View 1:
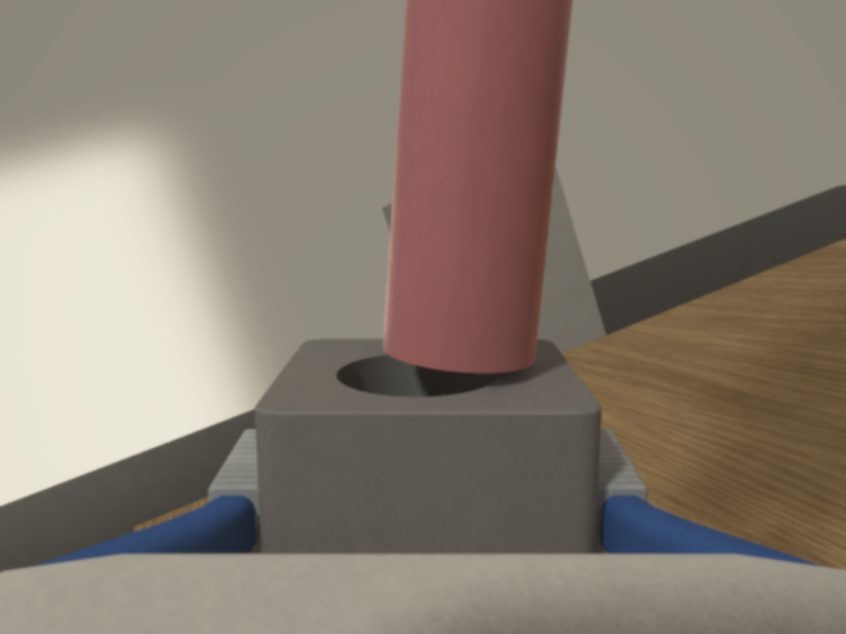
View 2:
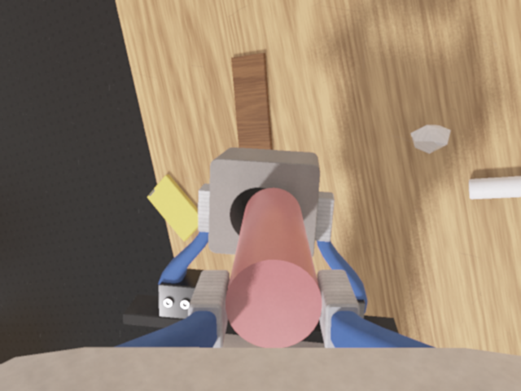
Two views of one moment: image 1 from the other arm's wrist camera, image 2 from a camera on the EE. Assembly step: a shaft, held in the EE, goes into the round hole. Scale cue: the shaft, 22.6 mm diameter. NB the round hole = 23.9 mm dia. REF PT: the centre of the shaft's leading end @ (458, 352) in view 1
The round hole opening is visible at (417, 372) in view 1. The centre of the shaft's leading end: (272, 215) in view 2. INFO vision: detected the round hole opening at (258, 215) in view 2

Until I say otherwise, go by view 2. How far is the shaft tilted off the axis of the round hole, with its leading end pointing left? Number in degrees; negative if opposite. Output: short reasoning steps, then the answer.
Leading end at (272, 215)
50 mm back along its center line: (273, 263)
If it were straight, that would be at (260, 263)
The difference has a component of 12.5 px right
At about 3.44 px/mm, that's 12.5 / 3.44 = 3.6 mm
Its back end leans asin(3.6 / 50) = 4° that way, so its leading end points left
=> 4
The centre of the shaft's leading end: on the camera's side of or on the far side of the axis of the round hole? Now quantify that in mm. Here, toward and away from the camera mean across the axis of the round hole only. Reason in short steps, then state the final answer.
View 2: leading end at (272, 215), round hole at (258, 215)
View 1: leading end at (458, 352), round hole at (417, 372)
Let g be the gap along the axis, d the offset away from view 2's camera, and s the offset to the right in view 2
s ≈ 5.5 mm
In view 2 it looks -2.2 mm out along the axis: 0.3 g + 0.95 d - 0.05 s = -2.2
In view 1 it looks 3.0 mm out along the axis: 0.96 g - 0.26 d - 0.07 s = 3.0
Solving: g = 2.7 mm, d = -2.9 mm
=> Camera's side, 2.9 mm
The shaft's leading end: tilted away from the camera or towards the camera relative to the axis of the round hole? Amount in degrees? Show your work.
If it were straight, the shaft would be seen about 17° from end-on
It's seen about 16° from end-on
Its back end leans 17 - 16 = 1° towards the camera, so its leading end points away from the camera
=> Away, 1°
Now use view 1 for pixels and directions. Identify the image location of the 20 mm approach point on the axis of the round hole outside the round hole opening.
(417, 237)
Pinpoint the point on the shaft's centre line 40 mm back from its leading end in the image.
(482, 73)
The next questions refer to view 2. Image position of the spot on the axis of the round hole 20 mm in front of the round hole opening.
(252, 231)
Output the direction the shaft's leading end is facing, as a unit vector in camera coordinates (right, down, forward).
[0.02, -0.22, 0.97]
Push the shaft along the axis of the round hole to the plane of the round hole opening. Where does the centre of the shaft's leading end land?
(273, 213)
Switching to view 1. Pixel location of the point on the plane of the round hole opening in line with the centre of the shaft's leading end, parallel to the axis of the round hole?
(458, 370)
